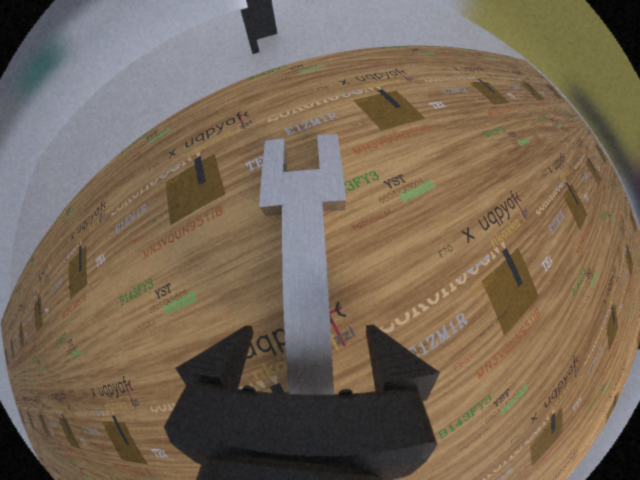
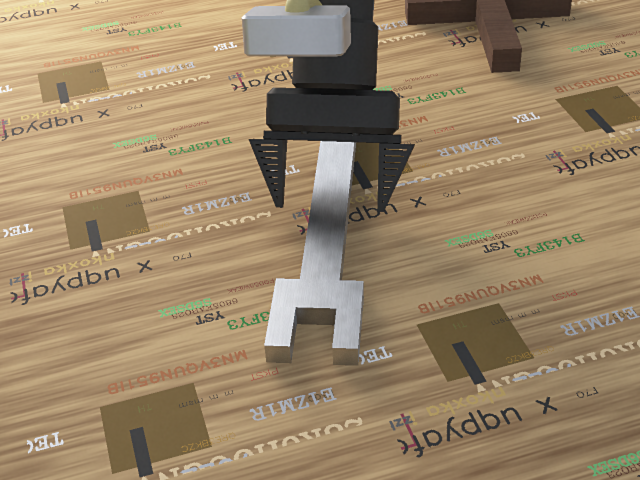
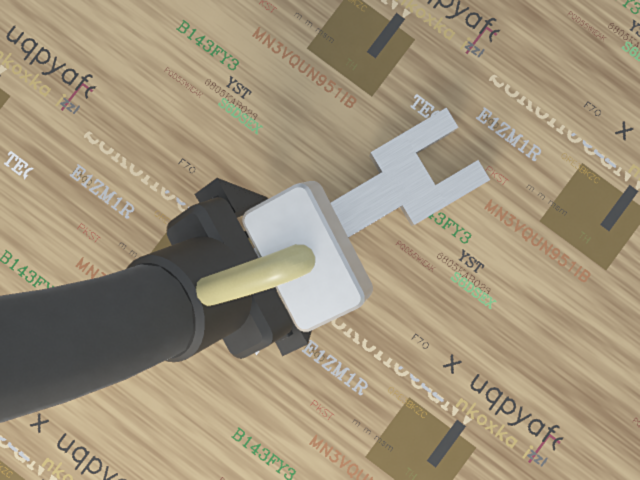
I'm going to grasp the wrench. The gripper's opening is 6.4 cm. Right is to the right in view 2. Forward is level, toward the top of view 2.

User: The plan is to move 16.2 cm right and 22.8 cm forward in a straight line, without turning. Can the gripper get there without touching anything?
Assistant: No
